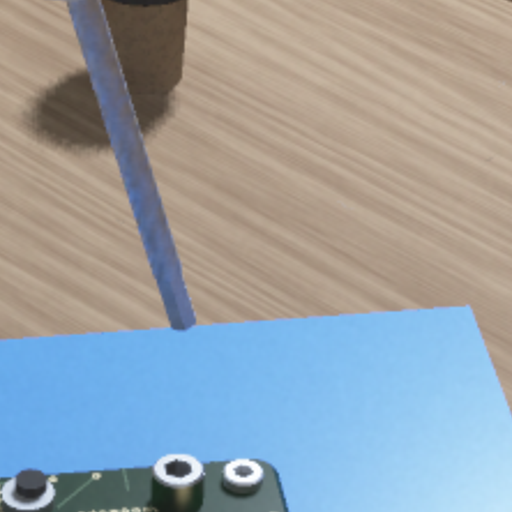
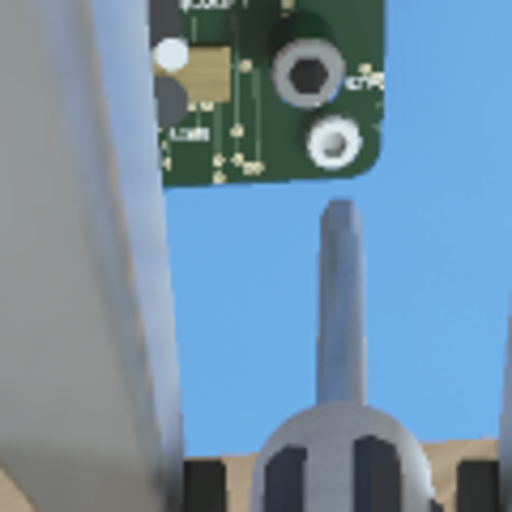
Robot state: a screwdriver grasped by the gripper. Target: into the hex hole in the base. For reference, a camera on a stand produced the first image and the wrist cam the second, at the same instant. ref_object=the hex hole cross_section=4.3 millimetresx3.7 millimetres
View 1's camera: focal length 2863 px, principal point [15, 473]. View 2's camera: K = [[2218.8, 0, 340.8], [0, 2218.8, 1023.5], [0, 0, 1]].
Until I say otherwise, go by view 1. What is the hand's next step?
Tilt the screwdriver's tail end 13° right and 10° farther from the camera, pivoting on its leading end. Then slide it straight in.
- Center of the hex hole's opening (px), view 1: [178, 468]
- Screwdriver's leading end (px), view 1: [183, 322]
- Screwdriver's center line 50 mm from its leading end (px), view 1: [96, 43]
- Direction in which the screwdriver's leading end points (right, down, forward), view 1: [0.25, 0.64, 0.73]
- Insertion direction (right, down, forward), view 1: [0.01, 0.77, 0.64]
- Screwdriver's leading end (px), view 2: [341, 217]
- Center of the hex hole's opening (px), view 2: [308, 75]
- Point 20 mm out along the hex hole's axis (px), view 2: [333, 184]
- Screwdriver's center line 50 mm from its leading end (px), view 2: [341, 420]
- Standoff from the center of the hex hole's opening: 25.4 mm
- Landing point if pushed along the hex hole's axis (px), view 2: [308, 76]
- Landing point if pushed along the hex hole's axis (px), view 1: [178, 468]
